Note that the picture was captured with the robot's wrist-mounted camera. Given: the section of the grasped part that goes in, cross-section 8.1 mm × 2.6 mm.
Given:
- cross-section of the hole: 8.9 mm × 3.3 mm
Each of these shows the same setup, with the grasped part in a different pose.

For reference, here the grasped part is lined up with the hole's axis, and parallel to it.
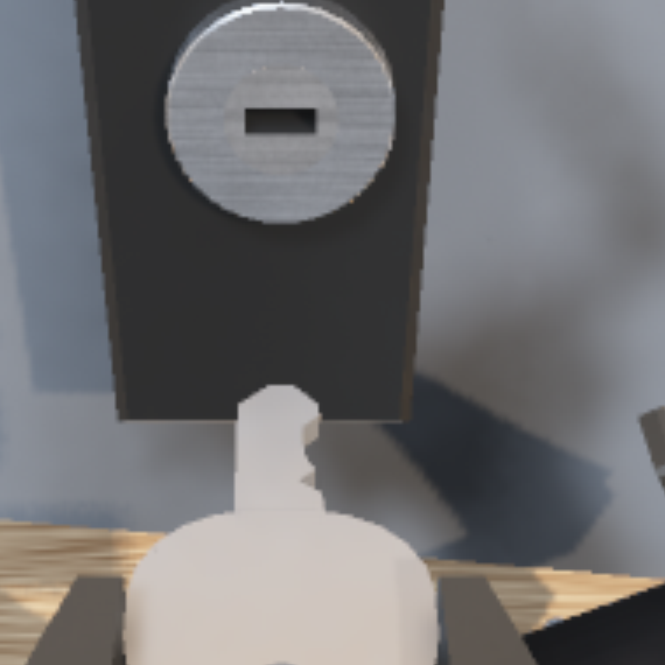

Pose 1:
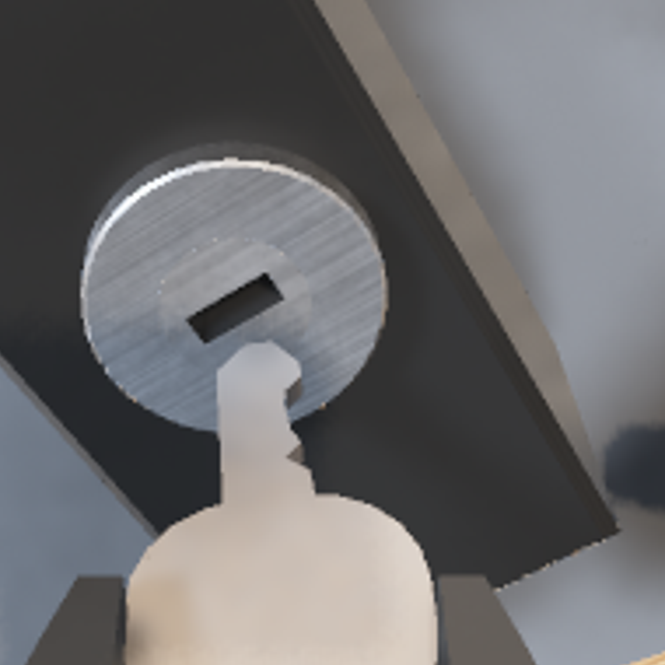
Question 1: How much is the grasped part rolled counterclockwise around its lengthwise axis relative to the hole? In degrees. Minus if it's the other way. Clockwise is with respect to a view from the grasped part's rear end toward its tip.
-26
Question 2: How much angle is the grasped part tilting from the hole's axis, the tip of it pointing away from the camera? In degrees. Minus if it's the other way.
-13
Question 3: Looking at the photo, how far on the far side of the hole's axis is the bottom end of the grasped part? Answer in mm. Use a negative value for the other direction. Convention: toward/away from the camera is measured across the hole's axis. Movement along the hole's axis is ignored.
3.4
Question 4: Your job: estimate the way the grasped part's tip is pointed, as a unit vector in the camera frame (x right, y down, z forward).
[-0.06, -0.84, 0.54]
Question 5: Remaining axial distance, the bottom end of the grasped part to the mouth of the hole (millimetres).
2.4 mm

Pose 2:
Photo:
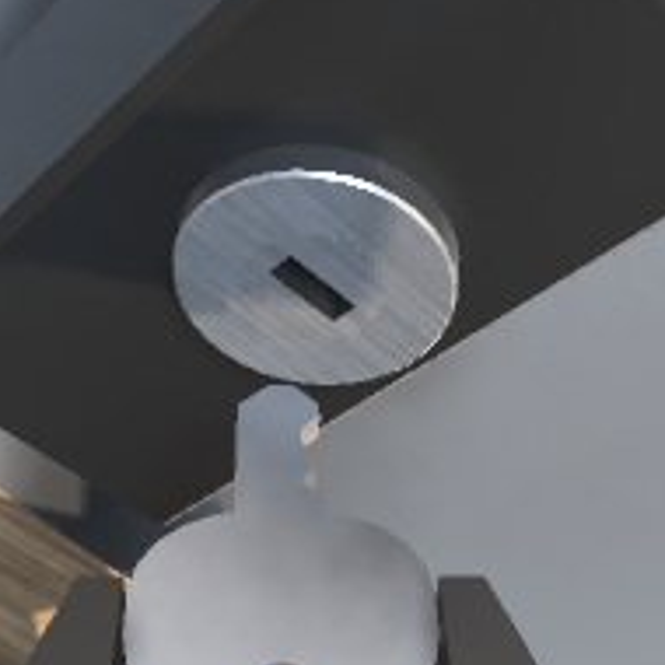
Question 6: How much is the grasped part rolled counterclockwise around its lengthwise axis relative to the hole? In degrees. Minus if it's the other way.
43
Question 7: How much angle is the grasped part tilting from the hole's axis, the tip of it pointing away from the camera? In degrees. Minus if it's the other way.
13
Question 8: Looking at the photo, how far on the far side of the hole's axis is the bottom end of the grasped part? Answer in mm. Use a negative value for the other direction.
2.7
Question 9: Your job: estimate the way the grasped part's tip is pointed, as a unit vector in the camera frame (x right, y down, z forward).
[0.00, -0.73, 0.69]
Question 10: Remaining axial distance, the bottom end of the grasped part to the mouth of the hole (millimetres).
11.9 mm

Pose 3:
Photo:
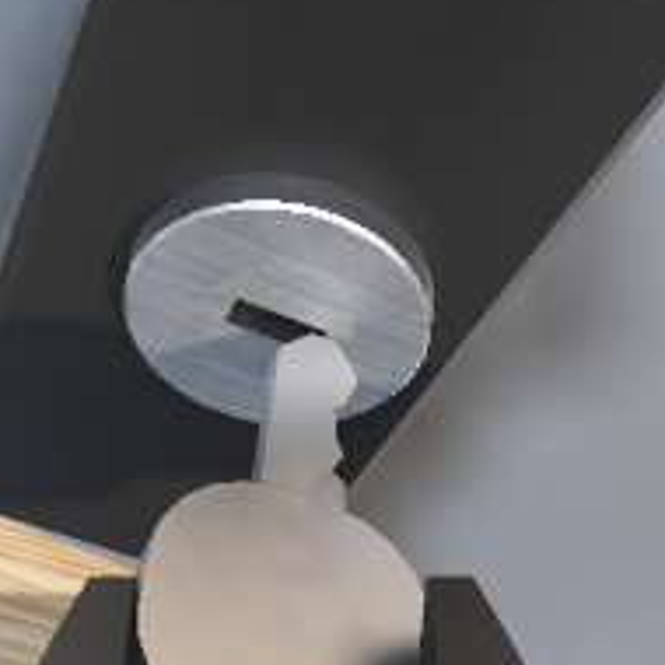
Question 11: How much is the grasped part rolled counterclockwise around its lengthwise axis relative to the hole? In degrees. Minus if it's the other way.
0
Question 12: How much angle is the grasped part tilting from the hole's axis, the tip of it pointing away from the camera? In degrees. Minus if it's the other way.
0
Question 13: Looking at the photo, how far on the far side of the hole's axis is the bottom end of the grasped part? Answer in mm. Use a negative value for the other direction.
1.5
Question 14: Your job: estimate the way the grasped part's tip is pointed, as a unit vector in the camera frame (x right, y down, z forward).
[0.11, -0.85, 0.51]
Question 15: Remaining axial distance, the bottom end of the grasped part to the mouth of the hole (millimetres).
0.3 mm

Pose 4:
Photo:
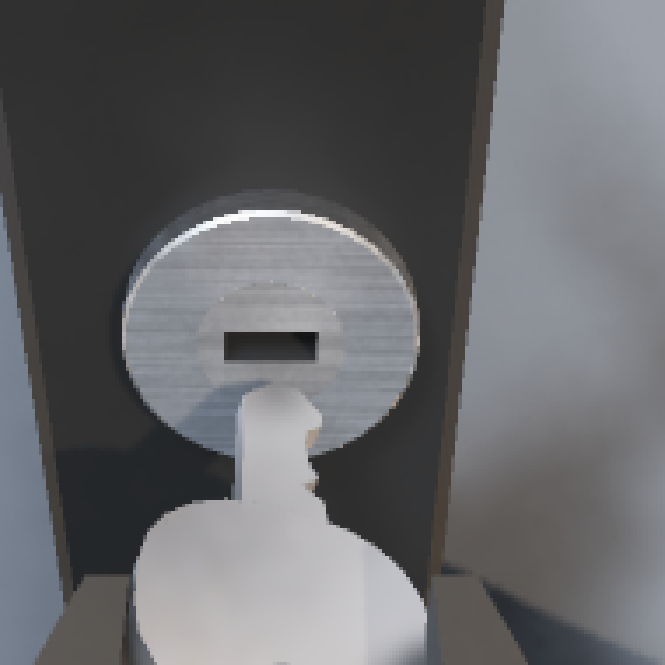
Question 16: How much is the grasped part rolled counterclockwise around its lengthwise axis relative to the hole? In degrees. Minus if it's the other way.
-19
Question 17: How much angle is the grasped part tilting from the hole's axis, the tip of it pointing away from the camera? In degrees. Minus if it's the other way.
0
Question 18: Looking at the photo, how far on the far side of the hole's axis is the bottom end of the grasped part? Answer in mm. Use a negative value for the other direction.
3.9
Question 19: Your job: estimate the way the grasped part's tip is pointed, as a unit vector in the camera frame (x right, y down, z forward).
[0.00, -0.73, 0.69]
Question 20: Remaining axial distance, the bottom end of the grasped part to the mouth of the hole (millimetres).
2.5 mm
